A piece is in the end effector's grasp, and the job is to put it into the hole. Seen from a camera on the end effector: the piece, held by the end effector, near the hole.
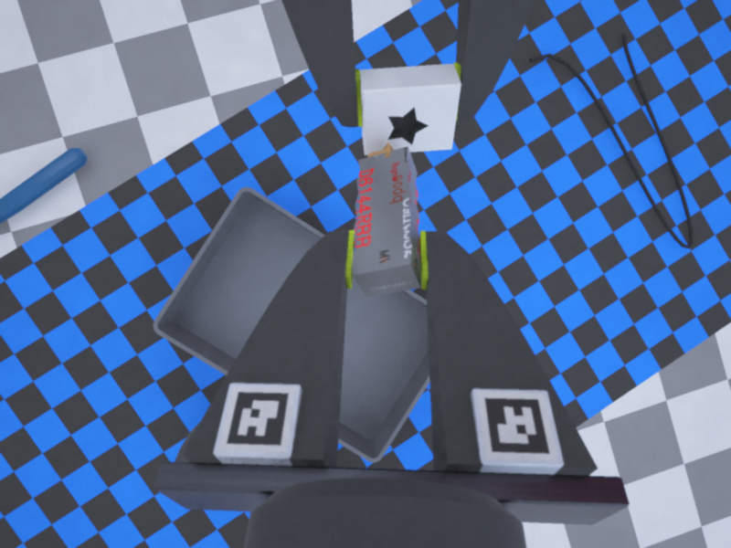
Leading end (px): x=388, y=156
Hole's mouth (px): x=406, y=127
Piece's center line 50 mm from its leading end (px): x=387, y=245
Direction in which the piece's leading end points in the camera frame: [0.04, -0.78, 0.62]
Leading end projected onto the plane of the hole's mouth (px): x=387, y=151
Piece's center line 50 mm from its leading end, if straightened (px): x=402, y=245
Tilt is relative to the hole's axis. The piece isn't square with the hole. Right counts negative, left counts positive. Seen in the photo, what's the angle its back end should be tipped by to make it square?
-6°
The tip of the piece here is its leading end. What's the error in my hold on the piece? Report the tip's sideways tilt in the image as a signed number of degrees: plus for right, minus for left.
6°
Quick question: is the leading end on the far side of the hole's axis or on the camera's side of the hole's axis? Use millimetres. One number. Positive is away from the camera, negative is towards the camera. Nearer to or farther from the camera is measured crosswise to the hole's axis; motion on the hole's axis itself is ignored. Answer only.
9.8
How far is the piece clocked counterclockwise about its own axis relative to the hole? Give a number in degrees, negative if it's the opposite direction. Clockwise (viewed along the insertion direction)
18
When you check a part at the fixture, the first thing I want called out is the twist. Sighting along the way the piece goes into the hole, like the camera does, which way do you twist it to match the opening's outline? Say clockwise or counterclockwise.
clockwise
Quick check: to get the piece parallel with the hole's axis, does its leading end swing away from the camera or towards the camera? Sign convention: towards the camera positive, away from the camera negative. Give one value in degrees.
1
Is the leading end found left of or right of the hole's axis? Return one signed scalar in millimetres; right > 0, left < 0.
-9.4
